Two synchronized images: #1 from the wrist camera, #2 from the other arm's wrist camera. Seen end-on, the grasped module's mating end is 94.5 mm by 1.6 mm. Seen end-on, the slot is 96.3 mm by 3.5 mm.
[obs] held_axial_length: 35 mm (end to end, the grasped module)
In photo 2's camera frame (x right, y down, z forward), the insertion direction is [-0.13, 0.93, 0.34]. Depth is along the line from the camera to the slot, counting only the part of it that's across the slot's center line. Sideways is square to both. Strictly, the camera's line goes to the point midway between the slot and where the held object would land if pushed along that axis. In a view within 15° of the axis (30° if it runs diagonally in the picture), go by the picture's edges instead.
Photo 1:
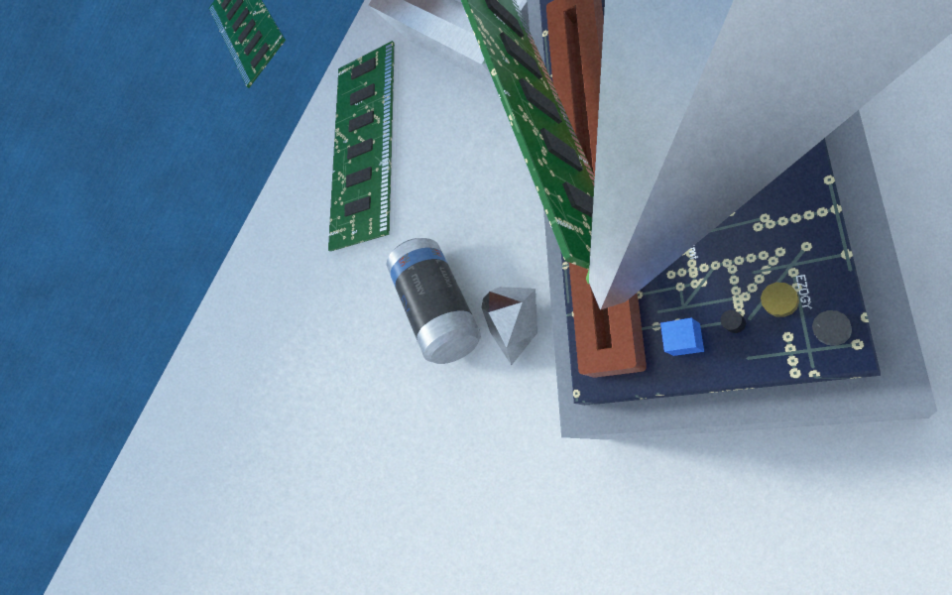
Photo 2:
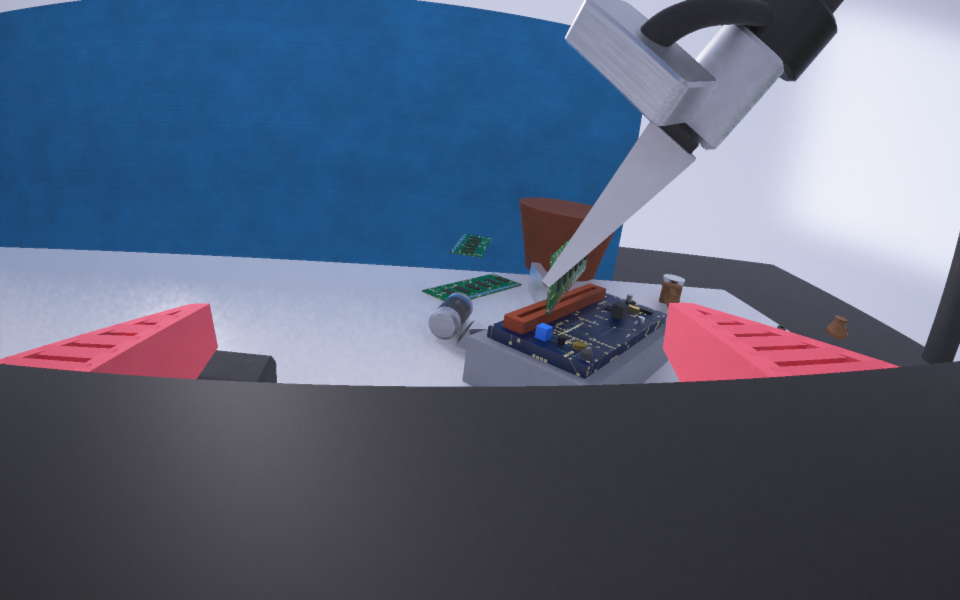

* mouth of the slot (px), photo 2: [561, 300]
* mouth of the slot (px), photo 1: [585, 162]
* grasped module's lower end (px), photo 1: [567, 122]

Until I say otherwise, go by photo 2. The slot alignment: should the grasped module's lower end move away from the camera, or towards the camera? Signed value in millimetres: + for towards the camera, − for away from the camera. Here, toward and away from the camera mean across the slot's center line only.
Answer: 9.9

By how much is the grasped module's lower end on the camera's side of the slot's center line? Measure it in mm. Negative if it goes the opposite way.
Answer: -9.9

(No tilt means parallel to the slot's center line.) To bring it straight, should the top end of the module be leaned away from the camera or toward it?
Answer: Lean it 3 degrees away from the camera.
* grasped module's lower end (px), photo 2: [568, 289]

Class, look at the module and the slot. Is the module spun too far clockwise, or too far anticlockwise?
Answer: anticlockwise
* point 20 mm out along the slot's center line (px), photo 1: [549, 128]
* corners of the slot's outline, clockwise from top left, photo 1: [564, 13], [575, 7], [611, 344], [597, 346]
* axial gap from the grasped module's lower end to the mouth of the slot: 4.7 mm
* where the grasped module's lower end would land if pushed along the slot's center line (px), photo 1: [575, 130]
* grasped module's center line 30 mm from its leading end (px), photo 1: [502, 72]

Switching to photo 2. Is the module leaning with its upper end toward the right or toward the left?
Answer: Its upper end is leaning toward the left.

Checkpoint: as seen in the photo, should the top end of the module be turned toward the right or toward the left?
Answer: right
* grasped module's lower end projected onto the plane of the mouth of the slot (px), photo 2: [566, 296]
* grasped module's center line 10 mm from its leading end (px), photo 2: [569, 275]
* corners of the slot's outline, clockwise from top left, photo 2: [517, 315], [592, 286], [596, 288], [522, 317]

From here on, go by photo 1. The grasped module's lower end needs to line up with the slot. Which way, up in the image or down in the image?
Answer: down
